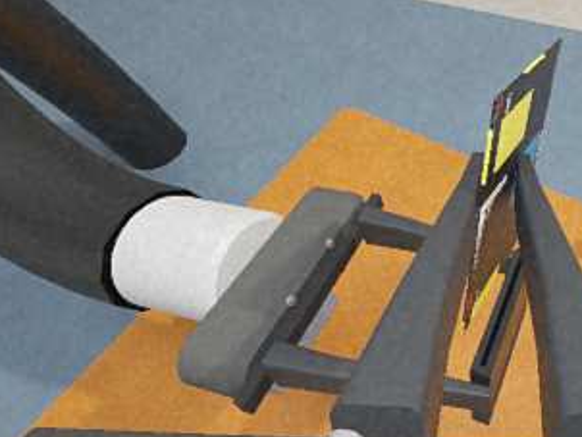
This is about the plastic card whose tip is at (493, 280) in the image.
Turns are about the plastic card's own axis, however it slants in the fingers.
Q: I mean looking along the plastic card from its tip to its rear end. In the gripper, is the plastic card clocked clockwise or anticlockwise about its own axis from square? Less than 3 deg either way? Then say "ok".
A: Anticlockwise
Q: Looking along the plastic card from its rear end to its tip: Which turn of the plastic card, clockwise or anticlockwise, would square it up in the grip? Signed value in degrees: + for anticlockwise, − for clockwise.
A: 21
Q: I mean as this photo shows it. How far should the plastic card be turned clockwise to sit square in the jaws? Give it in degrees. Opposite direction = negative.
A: -21
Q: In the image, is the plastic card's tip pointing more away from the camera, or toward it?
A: Away
